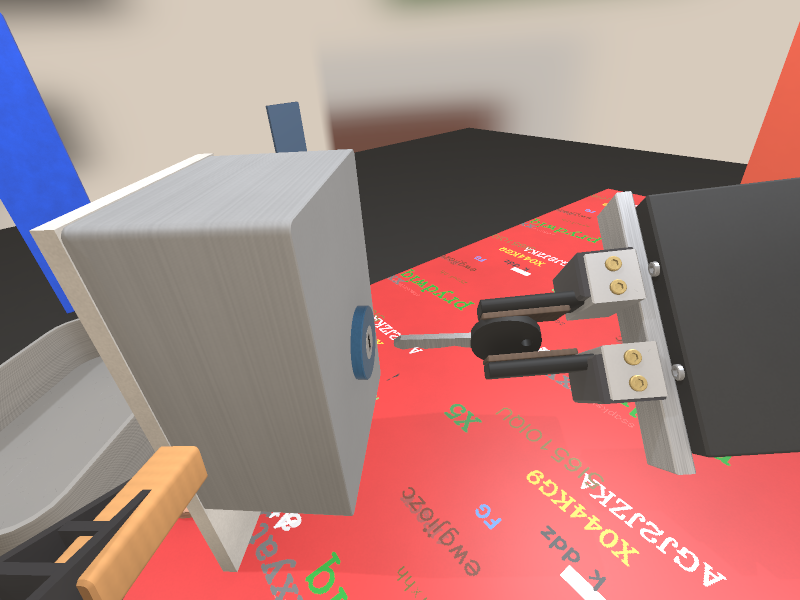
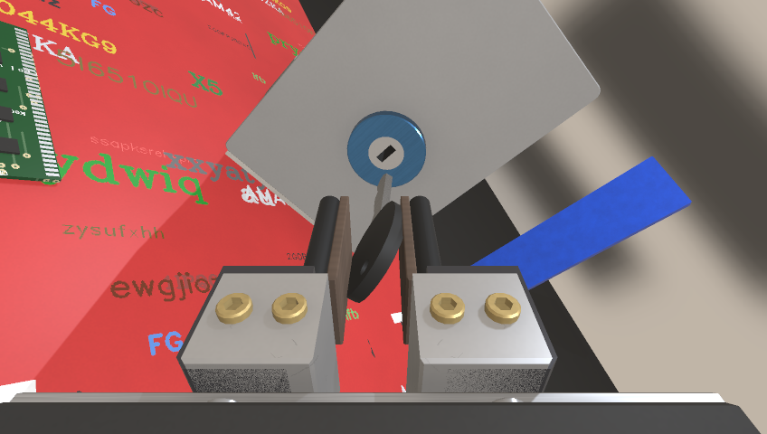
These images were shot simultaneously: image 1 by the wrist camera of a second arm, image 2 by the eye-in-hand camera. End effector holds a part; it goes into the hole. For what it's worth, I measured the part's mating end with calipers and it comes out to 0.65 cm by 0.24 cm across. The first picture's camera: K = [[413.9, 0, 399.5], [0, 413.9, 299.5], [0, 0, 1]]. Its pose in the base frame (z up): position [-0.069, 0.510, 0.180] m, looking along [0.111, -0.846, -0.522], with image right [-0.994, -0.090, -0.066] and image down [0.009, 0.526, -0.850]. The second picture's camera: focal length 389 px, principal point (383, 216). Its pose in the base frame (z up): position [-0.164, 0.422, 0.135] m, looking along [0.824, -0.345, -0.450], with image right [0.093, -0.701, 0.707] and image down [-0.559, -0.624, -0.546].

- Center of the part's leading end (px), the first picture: (394, 342)
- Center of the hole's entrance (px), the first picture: (369, 342)
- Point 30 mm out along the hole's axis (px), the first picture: (449, 342)
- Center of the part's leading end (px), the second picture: (384, 178)
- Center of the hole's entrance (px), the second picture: (386, 153)
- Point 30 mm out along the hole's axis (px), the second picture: (376, 198)
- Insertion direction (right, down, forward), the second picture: [0.09, -0.56, 0.82]
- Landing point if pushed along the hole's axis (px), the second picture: (387, 166)
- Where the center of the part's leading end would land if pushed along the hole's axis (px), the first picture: (371, 342)

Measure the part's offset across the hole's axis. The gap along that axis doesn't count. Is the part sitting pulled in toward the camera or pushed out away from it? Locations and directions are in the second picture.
Pushed out away from the camera, 5.0 mm.

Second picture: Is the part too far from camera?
Yes

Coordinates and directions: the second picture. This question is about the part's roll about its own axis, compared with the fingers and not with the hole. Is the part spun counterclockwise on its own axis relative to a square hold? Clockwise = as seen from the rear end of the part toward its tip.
No

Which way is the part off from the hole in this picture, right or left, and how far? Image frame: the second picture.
Right, 1.3 mm

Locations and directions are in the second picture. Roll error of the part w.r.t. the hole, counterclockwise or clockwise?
Counterclockwise

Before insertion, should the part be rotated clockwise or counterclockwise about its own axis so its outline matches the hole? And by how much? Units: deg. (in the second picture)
Clockwise, 14.8°

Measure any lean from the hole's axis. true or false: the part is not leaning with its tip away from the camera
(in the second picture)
false

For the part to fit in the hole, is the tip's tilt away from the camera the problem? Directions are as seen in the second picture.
Yes

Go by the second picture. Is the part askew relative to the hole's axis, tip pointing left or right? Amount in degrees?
Left, 0.8°
